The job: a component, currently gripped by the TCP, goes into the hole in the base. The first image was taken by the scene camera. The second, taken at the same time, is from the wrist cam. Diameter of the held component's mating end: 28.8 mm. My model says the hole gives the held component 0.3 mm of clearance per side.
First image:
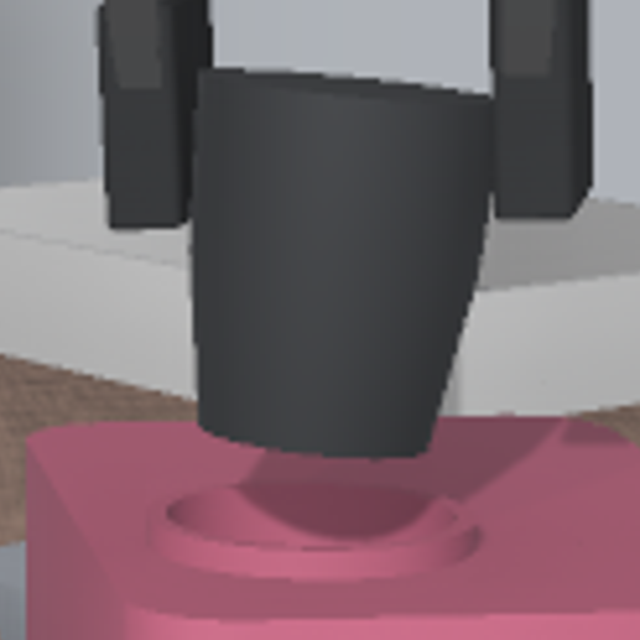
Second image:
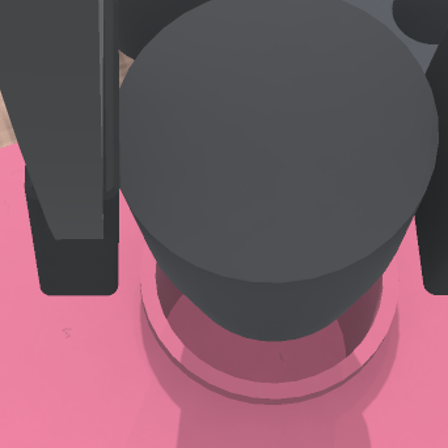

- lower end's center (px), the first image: (313, 436)
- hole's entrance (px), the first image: (310, 513)
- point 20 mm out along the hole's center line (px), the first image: (315, 317)
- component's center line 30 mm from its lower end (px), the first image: (347, 137)
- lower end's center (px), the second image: (272, 250)
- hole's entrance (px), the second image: (268, 273)
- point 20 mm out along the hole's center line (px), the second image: (281, 210)
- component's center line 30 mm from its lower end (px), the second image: (271, 150)
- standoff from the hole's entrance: 7.9 mm
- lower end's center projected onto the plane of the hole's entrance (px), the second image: (267, 273)
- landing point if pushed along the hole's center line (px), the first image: (311, 513)

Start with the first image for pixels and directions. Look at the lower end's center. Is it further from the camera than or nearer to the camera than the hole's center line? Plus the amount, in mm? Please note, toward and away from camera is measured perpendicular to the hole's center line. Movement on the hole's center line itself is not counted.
0.0 mm

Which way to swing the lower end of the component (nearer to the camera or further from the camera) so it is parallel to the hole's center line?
further

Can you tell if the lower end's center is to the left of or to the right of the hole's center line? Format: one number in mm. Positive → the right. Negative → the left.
+0.1

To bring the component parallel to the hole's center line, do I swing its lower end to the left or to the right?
right

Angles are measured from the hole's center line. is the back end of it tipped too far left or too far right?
right
